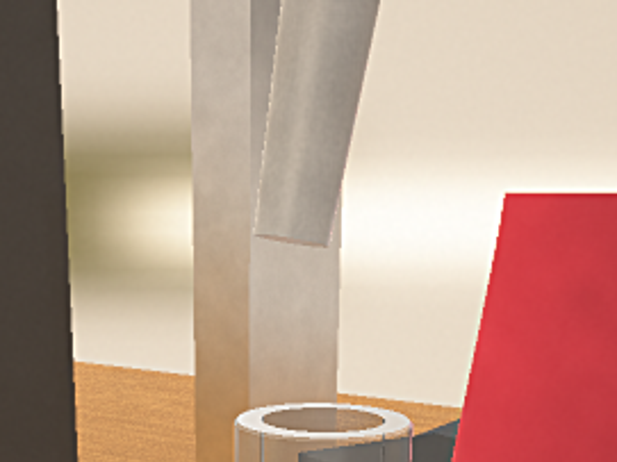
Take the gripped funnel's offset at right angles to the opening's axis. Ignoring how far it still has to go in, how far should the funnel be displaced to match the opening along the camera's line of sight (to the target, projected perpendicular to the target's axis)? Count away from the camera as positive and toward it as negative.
-12.8 mm
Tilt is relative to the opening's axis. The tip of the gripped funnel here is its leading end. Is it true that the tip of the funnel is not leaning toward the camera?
No
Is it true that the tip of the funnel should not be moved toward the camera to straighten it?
Yes
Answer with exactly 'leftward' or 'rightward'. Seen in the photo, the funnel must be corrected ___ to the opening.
rightward
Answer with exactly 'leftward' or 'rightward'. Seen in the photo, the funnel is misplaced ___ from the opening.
leftward
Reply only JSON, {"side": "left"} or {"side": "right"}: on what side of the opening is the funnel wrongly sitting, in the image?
{"side": "left"}
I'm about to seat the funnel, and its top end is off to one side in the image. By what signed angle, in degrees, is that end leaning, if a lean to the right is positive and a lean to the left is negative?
9°
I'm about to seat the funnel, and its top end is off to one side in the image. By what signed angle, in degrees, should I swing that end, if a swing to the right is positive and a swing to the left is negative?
-9°
